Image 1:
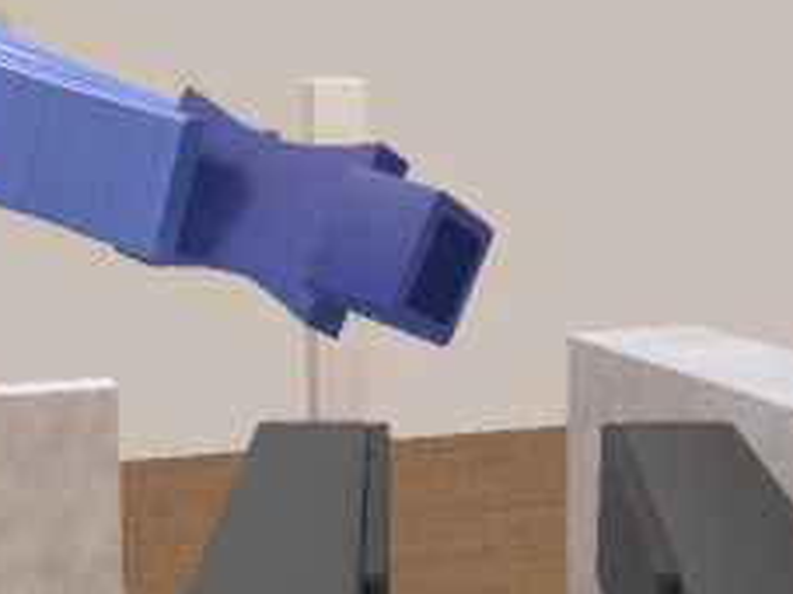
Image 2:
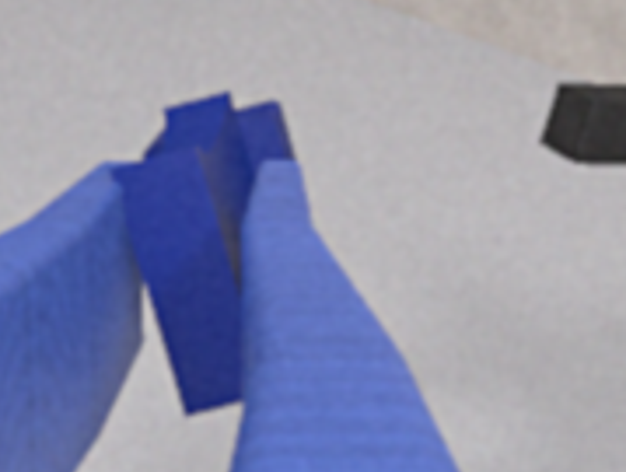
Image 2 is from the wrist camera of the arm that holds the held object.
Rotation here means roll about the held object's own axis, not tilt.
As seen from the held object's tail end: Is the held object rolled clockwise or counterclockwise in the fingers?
Counterclockwise

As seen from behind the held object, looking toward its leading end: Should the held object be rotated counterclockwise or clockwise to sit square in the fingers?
Clockwise

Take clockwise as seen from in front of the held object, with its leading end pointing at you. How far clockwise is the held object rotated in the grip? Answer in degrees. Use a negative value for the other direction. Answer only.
+15

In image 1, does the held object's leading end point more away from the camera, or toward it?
Toward

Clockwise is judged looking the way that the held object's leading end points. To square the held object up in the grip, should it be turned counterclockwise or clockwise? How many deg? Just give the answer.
15° clockwise
